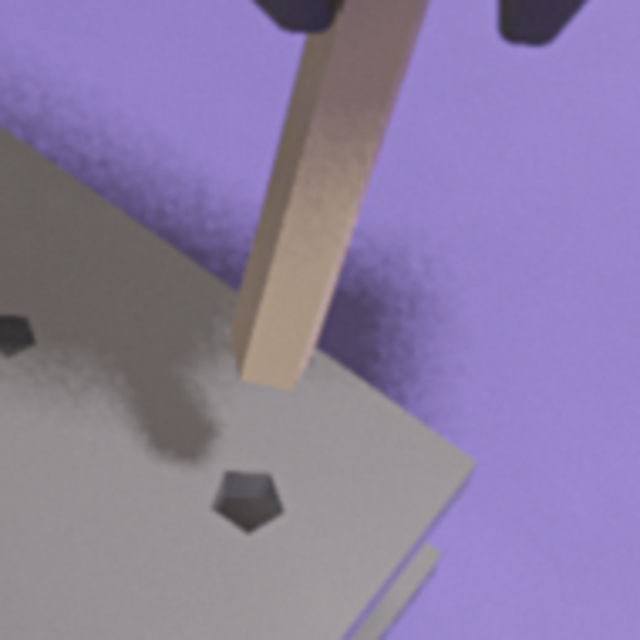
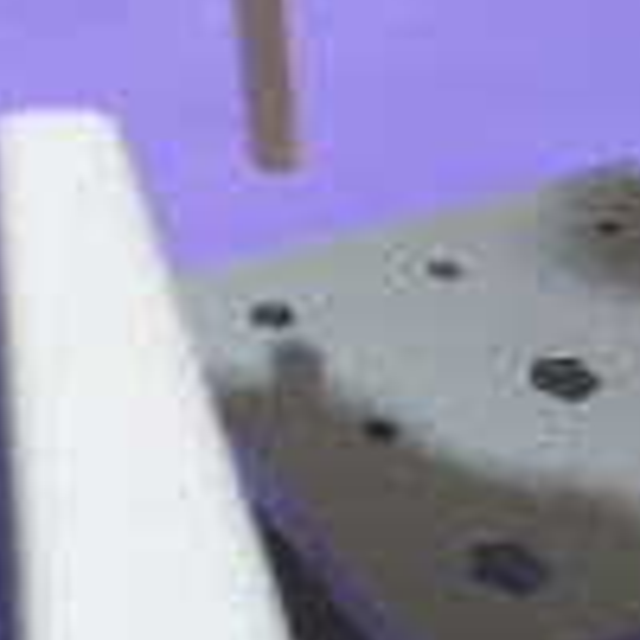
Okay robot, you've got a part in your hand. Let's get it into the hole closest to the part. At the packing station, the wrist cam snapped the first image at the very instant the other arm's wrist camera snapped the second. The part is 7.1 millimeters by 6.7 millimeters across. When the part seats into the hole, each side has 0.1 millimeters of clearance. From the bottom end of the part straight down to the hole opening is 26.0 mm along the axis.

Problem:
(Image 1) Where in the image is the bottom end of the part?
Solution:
(269, 356)
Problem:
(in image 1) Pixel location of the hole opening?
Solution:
(248, 500)
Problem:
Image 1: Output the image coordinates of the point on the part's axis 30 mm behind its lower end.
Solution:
(344, 103)
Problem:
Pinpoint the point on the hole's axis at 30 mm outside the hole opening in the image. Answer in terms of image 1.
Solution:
(264, 338)
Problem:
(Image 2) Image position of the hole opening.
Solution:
(272, 315)
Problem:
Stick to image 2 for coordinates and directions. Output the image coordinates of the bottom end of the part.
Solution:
(274, 161)
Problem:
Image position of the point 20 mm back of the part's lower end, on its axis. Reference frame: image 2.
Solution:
(260, 35)
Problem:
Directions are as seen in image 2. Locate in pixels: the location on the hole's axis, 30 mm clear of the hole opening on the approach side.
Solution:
(282, 135)
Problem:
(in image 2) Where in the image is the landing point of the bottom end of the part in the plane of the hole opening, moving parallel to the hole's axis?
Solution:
(266, 317)
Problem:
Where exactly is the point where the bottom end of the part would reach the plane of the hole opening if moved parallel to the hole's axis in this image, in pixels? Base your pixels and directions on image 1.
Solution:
(254, 493)
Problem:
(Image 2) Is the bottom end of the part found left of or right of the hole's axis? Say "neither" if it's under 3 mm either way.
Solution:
neither
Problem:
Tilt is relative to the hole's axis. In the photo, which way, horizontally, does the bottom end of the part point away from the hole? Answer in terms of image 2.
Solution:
Right
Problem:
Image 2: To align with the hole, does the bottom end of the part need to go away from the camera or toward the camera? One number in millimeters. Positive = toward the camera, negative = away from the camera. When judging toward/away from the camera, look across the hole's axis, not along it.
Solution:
-0.5
